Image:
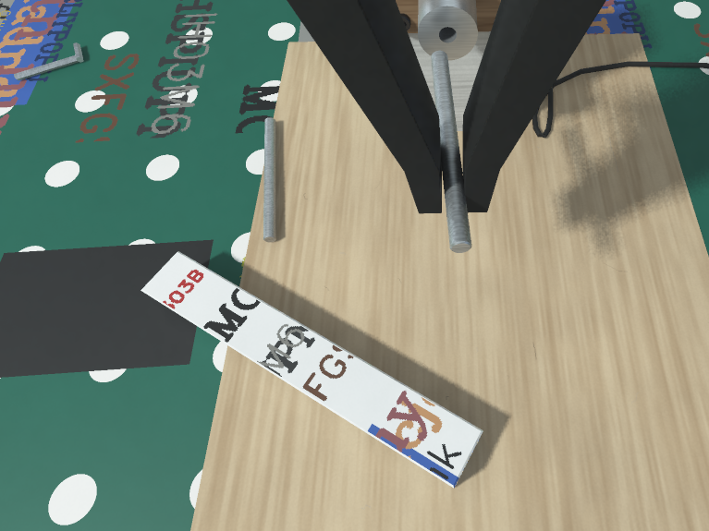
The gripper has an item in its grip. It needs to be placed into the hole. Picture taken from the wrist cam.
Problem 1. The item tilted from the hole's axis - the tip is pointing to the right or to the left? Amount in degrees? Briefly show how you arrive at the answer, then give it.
Tip at [439, 57]
50 mm back along its center line: [453, 181]
If it were straight, that would be at [439, 185]
The difference has a component of 13.6 px to the right
At about 3.74 px/mm, that's 13.6 / 3.74 = 3.6 mm
Its tail end leans asin(3.6 / 50) = 4° that way, so its tip points to the left
=> 4° left
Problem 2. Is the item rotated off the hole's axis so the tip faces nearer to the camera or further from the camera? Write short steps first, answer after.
If it were straight, the item would be seen about 39° from end-on
It's seen about 37° from end-on
Its tail end leans 39 - 37 = 2° nearer to the camera, so its tip points further from the camera
=> further
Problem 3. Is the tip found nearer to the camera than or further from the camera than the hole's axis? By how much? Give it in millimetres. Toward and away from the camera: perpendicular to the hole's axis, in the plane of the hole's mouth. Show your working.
Tip at [439, 57], hole at [447, 35]
Gap along the axis ≈ 9.4 mm
Pushed straight in, it lands at [439, 37]
Its miss has a component of 2.4 px further from the camera
Scale that way ≈ 2.75 px/mm
Offset = 2.4 / 2.75 = 0.9 mm
=> 0.9 mm further
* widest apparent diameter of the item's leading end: 17 px
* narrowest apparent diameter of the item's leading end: 15 px
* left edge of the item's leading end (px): [430, 57]
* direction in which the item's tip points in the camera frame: [-0.09, -0.88, 0.47]
